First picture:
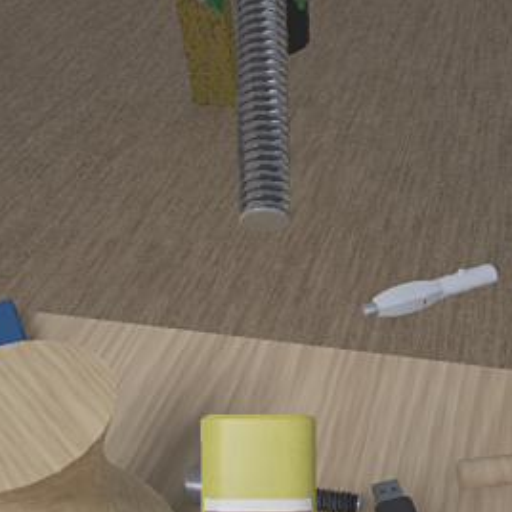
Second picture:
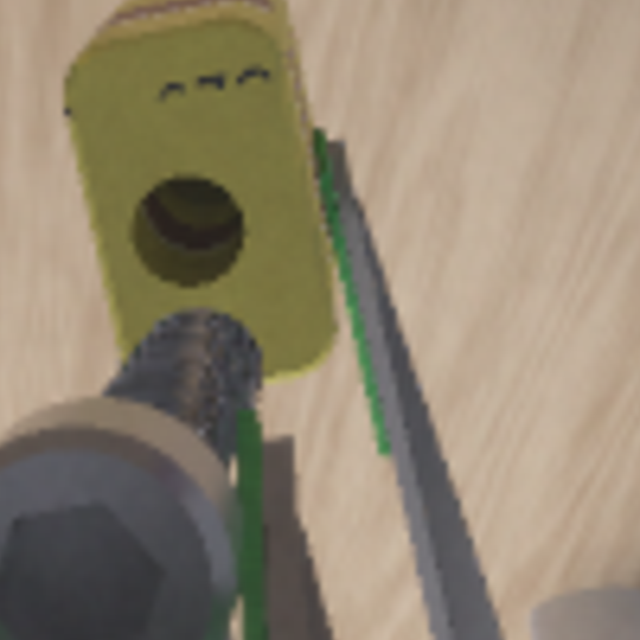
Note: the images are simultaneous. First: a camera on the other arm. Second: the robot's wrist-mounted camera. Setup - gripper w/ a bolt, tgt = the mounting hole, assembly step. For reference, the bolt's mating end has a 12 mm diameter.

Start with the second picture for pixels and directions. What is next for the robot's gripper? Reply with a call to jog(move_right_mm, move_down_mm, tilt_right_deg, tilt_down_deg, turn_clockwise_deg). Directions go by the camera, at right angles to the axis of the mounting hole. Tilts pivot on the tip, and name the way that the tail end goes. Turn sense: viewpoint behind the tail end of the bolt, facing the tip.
jog(-3.5, -4.1, 2, 6, 0)
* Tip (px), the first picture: [264, 222]
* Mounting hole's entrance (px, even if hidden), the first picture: [255, 418]
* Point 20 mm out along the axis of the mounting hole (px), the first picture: [254, 331]
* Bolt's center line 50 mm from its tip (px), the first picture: [260, 10]
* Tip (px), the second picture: [201, 369]
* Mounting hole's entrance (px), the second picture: [188, 231]
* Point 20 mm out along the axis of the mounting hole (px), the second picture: [177, 270]
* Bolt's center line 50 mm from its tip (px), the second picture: [134, 484]
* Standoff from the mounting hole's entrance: 43.4 mm
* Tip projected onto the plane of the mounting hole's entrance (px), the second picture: [220, 268]
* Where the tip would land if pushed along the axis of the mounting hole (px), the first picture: [265, 417]
